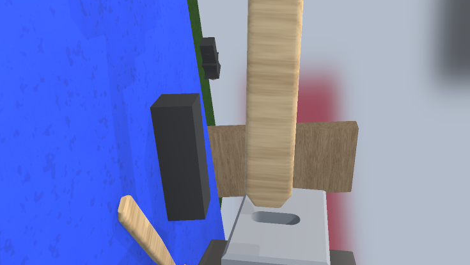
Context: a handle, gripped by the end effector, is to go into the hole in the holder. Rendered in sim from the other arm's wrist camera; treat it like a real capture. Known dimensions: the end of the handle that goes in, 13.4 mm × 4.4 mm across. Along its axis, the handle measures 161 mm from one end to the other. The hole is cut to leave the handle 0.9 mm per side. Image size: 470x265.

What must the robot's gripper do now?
Shift the handle 2 mm to the right and 6 mm further from the camera. Then push it straight in.
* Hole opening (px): [275, 217]
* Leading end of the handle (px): [267, 204]
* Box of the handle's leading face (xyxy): [253, 201, 281, 208]
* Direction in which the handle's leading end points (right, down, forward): [-0.05, 0.96, 0.29]
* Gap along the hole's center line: 8 mm
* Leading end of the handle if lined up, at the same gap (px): [276, 194]
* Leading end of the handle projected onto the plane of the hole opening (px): [266, 228]
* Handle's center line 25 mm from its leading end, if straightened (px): [271, 120]
